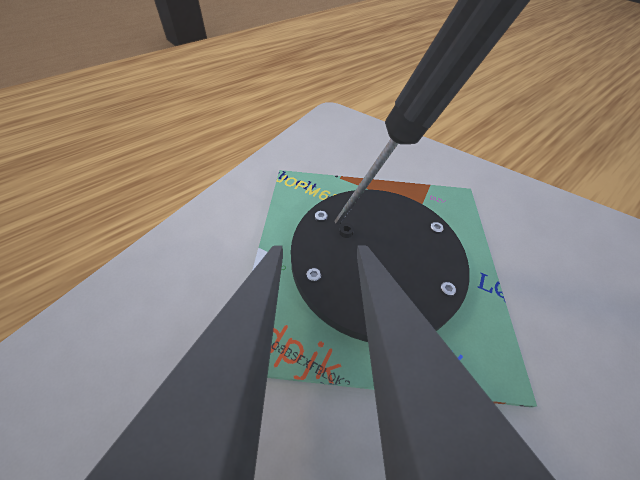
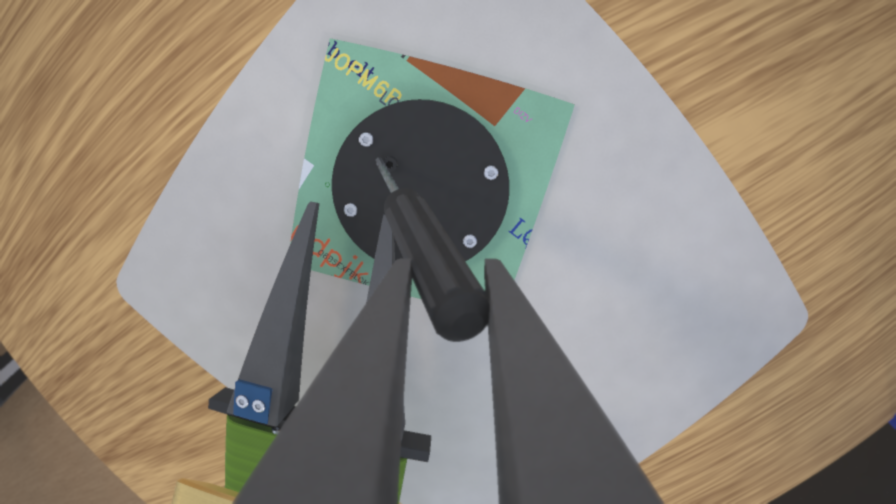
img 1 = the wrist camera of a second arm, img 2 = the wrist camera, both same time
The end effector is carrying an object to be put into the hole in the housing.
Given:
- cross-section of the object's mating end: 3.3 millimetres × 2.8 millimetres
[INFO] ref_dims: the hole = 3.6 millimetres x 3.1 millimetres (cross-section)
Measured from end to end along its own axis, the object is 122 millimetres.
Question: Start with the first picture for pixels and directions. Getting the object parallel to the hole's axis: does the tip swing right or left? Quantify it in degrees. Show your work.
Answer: Tip at (337, 222)
50 mm back along its center line: (396, 138)
If it were straight, that would be at (350, 126)
The difference has a component of 47.2 px right
At about 2.96 px/mm, that's 47.2 / 2.96 = 15.9 mm
Its back end leans asin(15.9 / 50) = 19° that way, so its tip points left
Answer: right, 19 degrees
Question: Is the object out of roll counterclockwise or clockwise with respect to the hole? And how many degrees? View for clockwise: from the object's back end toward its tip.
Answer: Hard to tell from this view: probably between 18 degrees clockwise and 15 degrees counterclockwise. A closer look or another angle would help.
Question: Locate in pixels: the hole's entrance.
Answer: (346, 228)
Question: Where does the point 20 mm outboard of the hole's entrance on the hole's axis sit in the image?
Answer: (352, 198)
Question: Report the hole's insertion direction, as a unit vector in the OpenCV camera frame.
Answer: [-0.04, 0.60, 0.80]
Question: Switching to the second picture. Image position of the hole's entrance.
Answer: (389, 164)
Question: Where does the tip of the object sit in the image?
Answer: (378, 160)
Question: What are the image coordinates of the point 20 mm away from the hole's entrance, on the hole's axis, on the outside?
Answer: (382, 175)
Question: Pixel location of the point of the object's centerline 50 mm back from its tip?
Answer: (401, 202)
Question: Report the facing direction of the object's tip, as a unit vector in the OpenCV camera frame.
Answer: [-0.28, -0.45, 0.84]
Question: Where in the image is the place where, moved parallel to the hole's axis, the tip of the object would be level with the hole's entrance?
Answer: (379, 159)
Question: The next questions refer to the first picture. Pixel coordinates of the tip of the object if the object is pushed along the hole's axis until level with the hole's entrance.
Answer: (336, 225)
